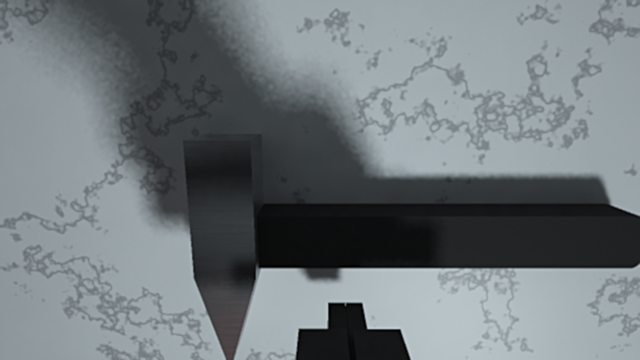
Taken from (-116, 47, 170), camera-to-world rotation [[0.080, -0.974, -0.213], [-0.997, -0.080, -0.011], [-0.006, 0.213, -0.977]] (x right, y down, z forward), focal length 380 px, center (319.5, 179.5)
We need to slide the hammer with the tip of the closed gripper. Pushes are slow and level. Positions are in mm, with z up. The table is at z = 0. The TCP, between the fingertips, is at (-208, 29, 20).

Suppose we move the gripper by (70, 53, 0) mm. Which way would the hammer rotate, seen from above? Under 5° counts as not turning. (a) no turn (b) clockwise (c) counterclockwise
c

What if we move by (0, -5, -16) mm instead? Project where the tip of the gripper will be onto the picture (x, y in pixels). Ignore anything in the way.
(354, 298)

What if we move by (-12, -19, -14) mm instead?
(379, 326)
